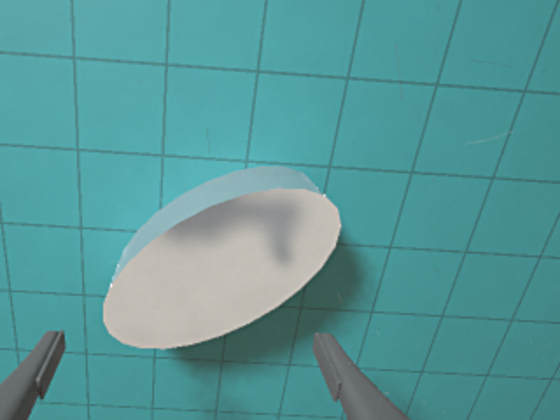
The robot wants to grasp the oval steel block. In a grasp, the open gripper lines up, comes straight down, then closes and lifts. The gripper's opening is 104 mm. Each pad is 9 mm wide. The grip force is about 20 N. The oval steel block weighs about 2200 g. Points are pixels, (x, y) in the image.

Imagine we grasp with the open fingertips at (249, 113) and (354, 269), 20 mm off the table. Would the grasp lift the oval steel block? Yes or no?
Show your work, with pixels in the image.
Way in: clear.
The fingers overlap it by 22 mm from their tips.
They meet a corner or a slope.
That's too steep for friction to hold.
Answer: No
